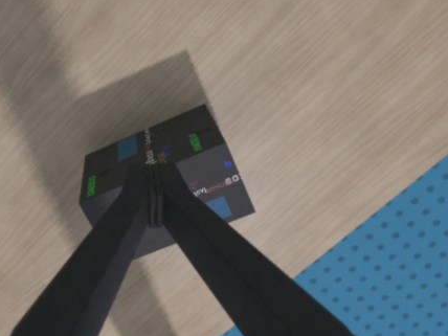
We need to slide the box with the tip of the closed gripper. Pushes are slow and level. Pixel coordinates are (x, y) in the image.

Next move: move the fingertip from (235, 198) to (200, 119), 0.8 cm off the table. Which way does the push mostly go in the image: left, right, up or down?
up

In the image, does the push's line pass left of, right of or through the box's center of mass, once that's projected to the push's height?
Right of it

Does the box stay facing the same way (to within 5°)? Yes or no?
No
